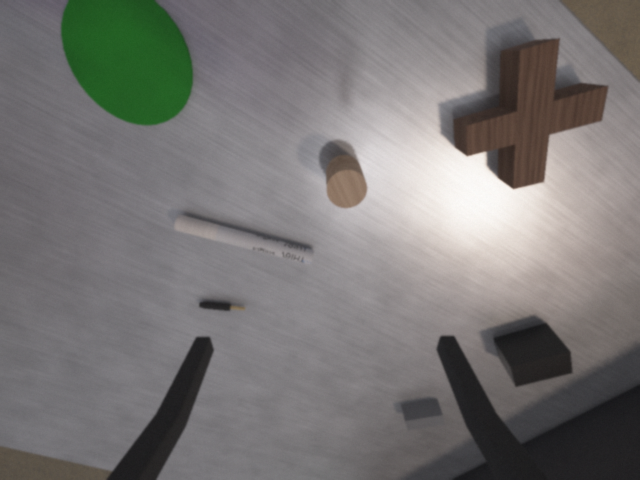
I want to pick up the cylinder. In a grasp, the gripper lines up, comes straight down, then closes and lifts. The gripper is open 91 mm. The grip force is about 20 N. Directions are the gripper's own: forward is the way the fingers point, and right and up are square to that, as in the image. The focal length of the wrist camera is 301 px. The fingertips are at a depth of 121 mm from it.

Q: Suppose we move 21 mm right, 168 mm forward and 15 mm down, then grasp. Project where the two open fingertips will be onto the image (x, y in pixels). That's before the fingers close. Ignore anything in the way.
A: [296, 202] and [397, 201]

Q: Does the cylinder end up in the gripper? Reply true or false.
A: false

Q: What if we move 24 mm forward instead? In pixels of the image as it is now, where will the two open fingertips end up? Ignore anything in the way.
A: [228, 301] and [421, 300]

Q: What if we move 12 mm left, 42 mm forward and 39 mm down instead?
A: [227, 330] and [381, 329]

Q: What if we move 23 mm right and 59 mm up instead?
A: [247, 213] and [552, 210]

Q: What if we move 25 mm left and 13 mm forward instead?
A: [166, 319] and [371, 318]
